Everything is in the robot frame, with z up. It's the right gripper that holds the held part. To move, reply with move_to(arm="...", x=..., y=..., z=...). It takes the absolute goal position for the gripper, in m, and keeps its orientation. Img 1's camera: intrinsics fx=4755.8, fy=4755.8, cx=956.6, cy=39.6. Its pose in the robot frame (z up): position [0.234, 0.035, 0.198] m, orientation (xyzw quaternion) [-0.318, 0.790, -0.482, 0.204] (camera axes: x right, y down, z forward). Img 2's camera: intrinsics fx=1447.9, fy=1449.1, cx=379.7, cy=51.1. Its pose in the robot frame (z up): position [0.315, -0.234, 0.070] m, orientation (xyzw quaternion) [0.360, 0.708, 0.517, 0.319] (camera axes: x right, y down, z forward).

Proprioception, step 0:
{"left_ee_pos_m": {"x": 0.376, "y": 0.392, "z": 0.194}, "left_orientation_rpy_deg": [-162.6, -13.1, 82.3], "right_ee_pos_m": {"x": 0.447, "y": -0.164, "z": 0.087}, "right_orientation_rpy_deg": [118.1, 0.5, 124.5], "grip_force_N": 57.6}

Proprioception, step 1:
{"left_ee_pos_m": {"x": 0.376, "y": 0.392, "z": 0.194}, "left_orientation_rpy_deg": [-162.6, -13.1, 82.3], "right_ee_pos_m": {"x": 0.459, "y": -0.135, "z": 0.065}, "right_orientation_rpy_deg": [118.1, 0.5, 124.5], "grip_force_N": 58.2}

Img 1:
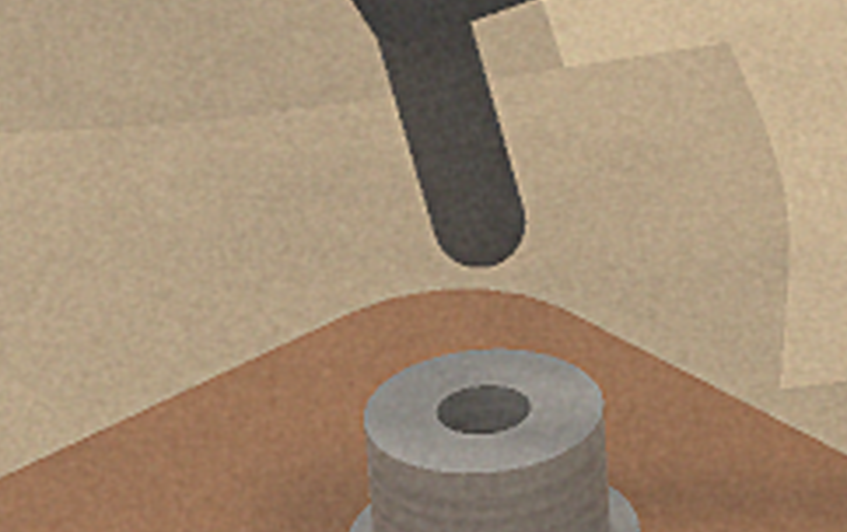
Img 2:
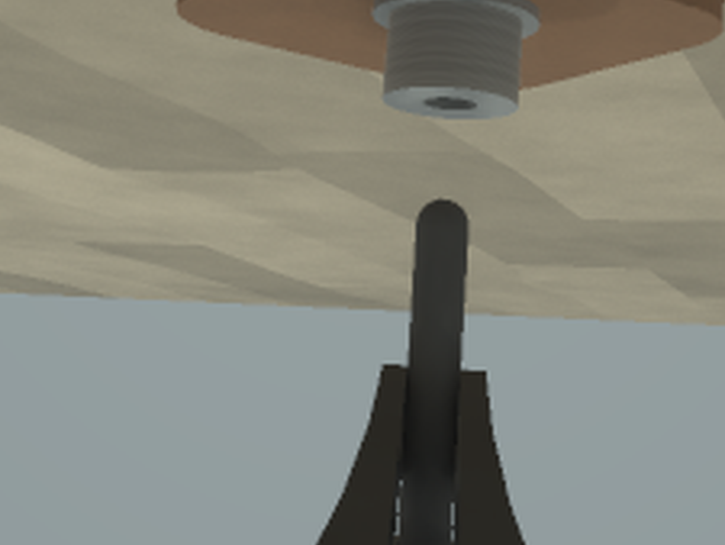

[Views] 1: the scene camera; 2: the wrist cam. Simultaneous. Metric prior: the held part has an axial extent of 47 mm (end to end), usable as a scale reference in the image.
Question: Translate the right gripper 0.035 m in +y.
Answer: move_to(arm="right", x=0.459, y=-0.100, z=0.065)
